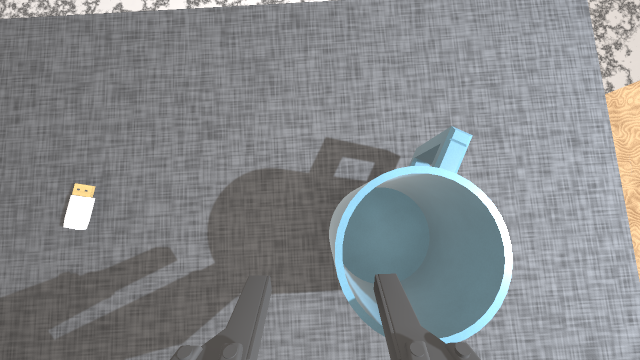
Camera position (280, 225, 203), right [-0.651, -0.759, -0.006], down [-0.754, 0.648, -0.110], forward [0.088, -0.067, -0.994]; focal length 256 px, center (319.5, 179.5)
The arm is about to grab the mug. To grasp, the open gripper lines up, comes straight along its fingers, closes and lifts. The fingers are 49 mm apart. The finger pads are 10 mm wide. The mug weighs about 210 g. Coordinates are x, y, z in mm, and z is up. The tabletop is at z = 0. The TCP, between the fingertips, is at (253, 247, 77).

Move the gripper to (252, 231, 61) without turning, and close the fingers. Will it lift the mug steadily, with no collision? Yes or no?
Yes

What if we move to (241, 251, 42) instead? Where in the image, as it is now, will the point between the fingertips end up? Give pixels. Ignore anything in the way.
(330, 285)

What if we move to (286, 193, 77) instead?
(362, 157)
